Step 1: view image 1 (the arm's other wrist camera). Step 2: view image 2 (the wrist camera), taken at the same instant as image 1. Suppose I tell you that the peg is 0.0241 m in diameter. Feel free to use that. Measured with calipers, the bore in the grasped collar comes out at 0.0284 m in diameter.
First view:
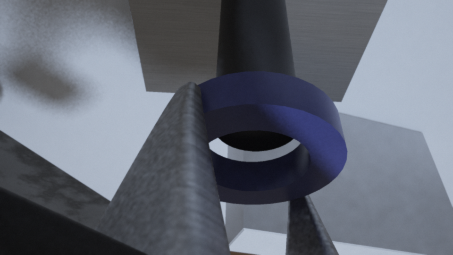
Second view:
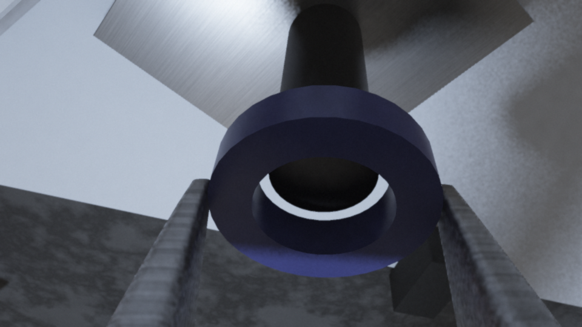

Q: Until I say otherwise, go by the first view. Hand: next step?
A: It's lined up and straight, so guide it straight on.
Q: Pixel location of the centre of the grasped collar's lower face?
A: (252, 133)
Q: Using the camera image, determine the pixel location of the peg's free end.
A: (256, 126)
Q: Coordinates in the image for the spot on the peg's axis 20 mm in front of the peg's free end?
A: (258, 193)
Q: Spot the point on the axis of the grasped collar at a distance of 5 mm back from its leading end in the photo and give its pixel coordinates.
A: (253, 148)
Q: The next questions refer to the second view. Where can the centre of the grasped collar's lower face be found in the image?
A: (323, 176)
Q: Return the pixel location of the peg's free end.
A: (323, 175)
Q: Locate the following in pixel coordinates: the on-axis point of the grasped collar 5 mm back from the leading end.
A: (323, 193)
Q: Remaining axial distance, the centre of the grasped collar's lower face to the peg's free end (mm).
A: 2 mm
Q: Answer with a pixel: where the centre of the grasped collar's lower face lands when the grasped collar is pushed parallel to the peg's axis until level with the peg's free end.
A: (323, 170)
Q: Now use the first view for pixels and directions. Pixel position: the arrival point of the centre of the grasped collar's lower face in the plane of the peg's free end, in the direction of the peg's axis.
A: (252, 128)
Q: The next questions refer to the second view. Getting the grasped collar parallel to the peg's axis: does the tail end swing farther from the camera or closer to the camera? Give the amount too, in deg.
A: 0 deg
